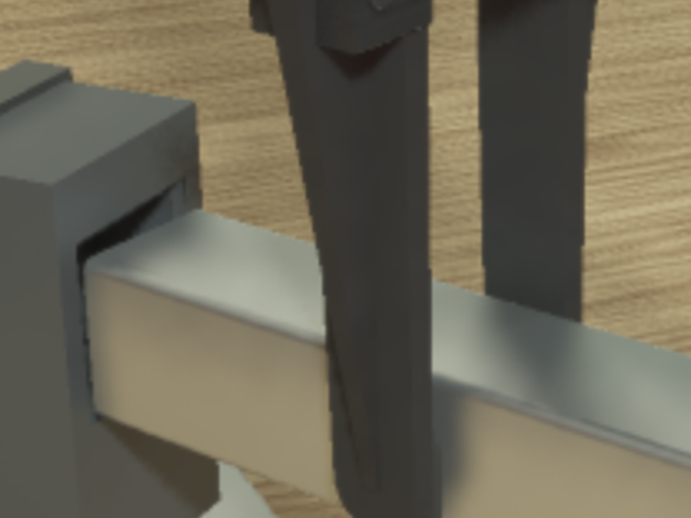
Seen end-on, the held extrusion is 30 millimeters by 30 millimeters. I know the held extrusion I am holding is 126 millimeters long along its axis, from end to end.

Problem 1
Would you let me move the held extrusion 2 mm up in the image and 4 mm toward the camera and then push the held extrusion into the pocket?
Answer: No. That move goes the wrong way. Tilt the held extrusion's back end 5 degrees up in the image and 10 degrees away from the camera, pivoting on its tip. Move the held extrusion 2 mm up in the image and 4 mm away from the camera. Then push it straight in.
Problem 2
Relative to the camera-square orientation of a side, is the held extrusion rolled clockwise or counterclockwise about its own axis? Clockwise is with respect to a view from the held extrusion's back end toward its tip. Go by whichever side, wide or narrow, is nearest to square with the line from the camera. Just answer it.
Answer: Counterclockwise
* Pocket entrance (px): (139, 299)
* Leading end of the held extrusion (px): (150, 311)
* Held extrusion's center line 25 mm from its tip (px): (256, 347)
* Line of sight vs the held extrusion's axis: 49 degrees
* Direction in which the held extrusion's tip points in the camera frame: [-0.78, -0.21, 0.60]
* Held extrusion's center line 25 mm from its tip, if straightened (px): (272, 336)
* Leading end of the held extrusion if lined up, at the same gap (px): (163, 304)
